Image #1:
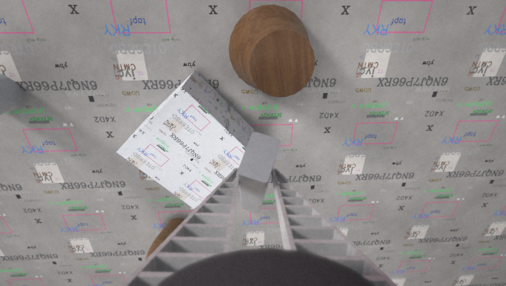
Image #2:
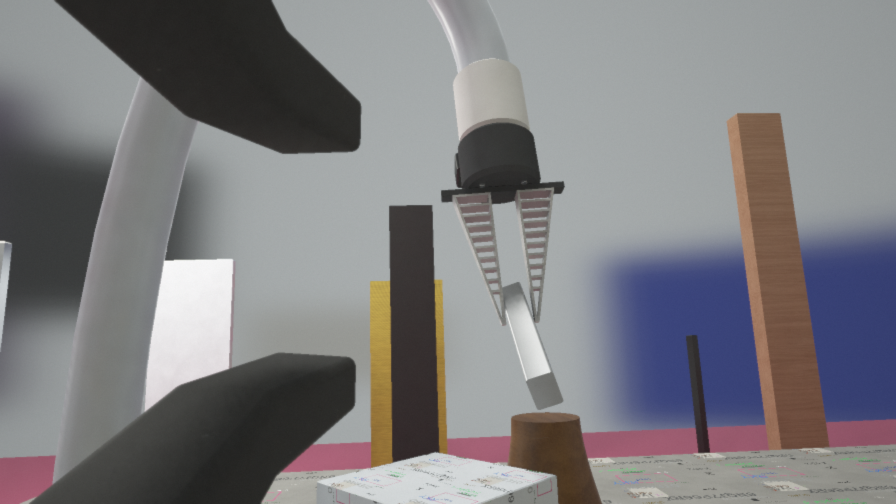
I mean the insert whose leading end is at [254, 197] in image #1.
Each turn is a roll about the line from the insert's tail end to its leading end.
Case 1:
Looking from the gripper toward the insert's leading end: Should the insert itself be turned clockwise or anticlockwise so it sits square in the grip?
anticlockwise
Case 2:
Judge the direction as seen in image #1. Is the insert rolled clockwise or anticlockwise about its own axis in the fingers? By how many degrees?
18° clockwise
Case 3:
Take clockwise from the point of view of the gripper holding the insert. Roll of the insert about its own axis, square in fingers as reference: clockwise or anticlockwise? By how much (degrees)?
18° clockwise
